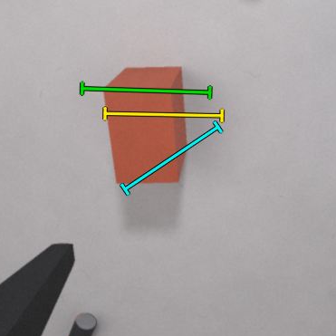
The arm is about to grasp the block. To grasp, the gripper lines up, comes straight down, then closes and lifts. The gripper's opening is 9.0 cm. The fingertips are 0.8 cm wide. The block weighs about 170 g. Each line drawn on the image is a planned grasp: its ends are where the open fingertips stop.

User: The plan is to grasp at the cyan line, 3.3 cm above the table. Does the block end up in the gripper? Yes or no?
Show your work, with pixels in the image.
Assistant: Open fingertips: (125, 189) and (217, 127)
Way in: clear.
The fingers overlap it by 3.1 cm from their tips.
They meet a corner or a slope.
That's too steep for friction to hold.
Answer: No
